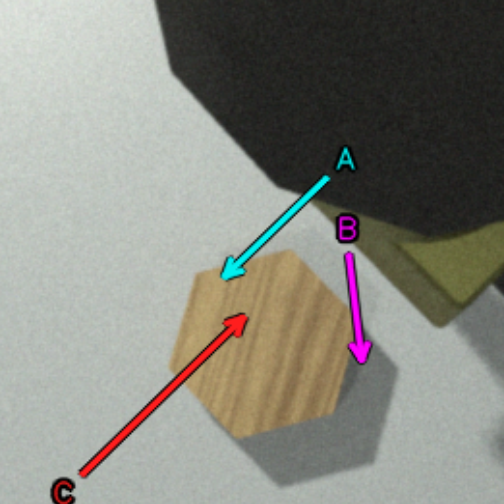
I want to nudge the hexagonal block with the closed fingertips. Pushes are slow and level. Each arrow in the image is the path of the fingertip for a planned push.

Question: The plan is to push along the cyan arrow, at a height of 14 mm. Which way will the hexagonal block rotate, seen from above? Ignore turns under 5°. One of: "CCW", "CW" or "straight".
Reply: CCW
